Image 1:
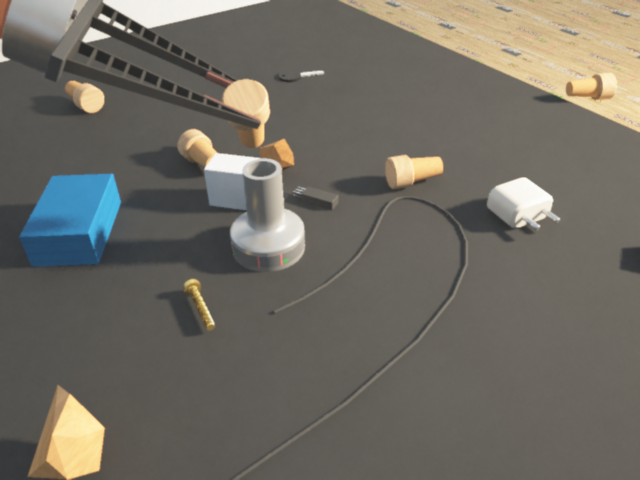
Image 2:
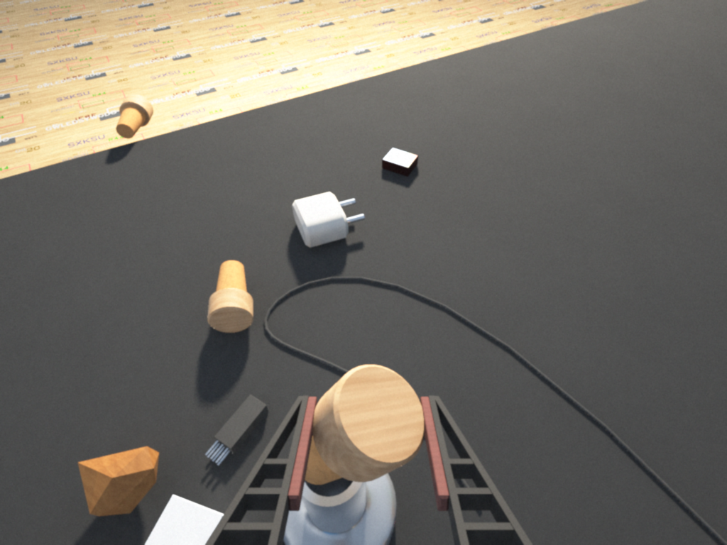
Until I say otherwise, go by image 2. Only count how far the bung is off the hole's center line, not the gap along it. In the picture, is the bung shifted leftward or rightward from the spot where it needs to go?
It's shifted leftward.
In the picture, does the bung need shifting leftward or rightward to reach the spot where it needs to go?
It needs shifting rightward.
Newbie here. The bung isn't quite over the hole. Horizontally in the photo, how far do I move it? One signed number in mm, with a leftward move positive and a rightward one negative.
-3.4 mm
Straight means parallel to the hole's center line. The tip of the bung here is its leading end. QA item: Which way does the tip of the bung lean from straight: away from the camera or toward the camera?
The tip leans 10° away from the camera.
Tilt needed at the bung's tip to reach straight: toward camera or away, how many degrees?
Toward, 10°
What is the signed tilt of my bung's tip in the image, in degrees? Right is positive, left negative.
-26°
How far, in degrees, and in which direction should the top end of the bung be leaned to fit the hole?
26° to the left
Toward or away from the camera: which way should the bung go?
Away from the camera
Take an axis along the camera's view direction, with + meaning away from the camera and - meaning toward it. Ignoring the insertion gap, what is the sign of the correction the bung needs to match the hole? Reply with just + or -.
+
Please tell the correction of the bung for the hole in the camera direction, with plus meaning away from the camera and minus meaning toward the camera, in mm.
+3.6 mm
